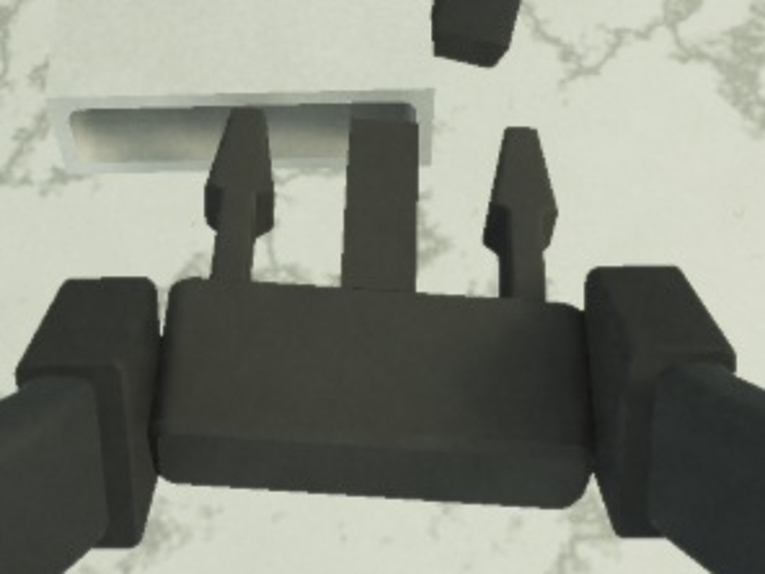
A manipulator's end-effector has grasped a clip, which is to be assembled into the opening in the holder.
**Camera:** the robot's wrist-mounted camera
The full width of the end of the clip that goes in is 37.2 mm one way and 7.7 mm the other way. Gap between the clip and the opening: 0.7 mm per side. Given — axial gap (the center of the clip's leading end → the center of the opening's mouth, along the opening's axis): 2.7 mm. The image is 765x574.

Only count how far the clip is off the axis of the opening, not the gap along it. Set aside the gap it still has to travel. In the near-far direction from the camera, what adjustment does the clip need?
Move it farther from the camera.
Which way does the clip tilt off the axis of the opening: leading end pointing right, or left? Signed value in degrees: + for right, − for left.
+3
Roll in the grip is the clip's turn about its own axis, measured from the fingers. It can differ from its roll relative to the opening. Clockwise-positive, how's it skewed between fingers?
+4°
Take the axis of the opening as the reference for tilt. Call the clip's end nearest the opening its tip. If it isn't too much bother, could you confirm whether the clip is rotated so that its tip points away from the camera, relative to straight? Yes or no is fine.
Yes
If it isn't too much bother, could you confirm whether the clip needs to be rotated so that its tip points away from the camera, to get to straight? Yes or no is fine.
No
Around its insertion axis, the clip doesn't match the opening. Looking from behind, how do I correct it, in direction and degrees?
Counter-clockwise by 4°
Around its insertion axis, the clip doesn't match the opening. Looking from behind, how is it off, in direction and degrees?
Clockwise by 4°
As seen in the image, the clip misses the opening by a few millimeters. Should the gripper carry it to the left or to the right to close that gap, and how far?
To the left, 15 mm
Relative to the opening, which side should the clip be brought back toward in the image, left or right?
Left
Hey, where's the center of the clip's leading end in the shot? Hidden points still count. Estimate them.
(382, 142)
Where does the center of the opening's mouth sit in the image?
(244, 133)
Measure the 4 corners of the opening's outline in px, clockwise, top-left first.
(65, 109), (416, 101), (414, 155), (80, 163)
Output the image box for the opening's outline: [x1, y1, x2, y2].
[65, 101, 416, 163]
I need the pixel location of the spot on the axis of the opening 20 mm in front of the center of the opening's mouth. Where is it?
(239, 278)
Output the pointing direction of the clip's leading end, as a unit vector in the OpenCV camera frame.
[0.05, -0.81, 0.59]
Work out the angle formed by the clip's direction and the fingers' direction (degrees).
30
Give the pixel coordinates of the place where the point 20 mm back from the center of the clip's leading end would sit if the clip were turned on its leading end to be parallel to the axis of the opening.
(387, 291)
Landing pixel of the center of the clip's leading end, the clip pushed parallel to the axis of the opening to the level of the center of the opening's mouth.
(381, 124)
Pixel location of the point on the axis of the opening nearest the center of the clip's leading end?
(243, 151)
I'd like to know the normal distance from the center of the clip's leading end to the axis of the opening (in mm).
15
